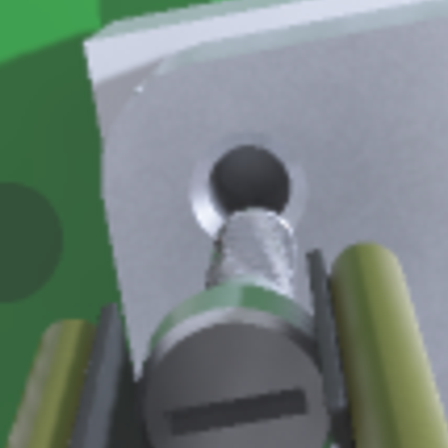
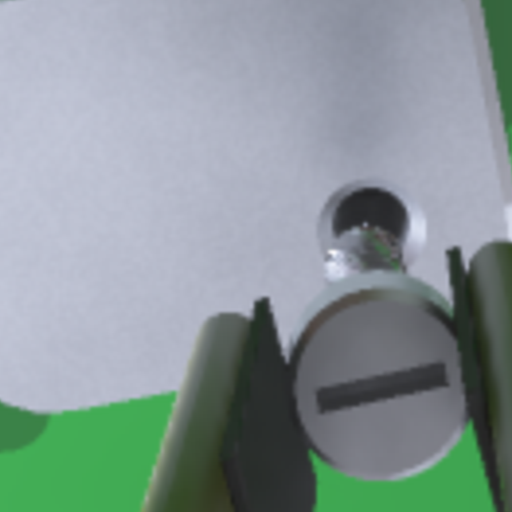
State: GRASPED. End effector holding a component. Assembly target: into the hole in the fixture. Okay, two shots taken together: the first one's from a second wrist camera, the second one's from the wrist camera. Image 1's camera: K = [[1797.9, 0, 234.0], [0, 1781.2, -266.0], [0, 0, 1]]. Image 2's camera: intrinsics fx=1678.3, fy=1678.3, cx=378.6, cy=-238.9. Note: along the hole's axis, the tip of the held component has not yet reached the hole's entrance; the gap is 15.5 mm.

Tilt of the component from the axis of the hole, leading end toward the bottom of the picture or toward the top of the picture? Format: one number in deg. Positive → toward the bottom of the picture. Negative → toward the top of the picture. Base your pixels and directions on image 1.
-8
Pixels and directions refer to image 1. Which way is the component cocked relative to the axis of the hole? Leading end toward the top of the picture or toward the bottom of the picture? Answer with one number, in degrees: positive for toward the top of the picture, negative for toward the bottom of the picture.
+8
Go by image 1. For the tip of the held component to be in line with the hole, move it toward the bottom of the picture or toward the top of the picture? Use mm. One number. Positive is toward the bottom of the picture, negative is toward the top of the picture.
-3
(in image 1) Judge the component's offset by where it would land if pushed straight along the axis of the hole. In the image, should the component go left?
Yes
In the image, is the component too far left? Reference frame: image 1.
No
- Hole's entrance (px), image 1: (248, 190)
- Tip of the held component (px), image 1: (255, 248)
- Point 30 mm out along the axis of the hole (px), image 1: (241, 246)
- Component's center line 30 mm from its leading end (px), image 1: (240, 379)
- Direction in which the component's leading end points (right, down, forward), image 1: [0.05, -0.05, 1.00]
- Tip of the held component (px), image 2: (365, 263)
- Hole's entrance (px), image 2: (371, 230)
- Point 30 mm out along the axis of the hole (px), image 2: (377, 358)
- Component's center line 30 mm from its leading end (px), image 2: (378, 362)
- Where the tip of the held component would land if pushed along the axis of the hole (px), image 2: (362, 205)
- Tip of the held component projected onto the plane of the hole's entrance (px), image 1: (258, 218)
